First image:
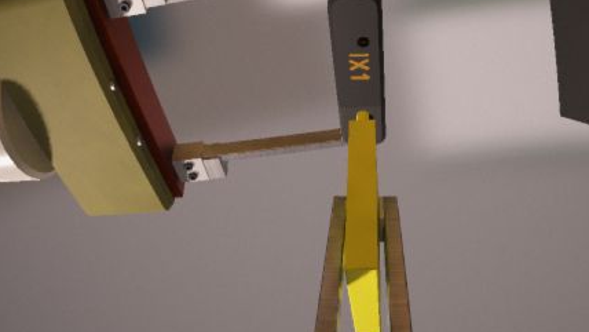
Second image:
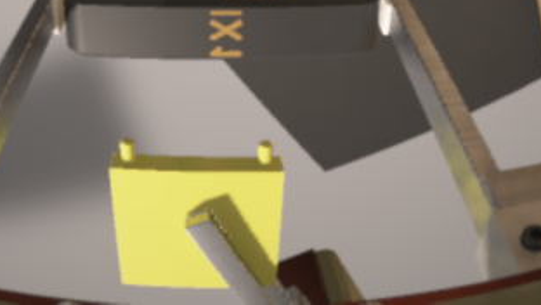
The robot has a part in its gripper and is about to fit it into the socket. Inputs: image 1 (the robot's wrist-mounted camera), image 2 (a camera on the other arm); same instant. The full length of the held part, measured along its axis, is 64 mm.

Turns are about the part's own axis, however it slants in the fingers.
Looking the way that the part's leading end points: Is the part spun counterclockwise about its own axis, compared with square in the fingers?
yes
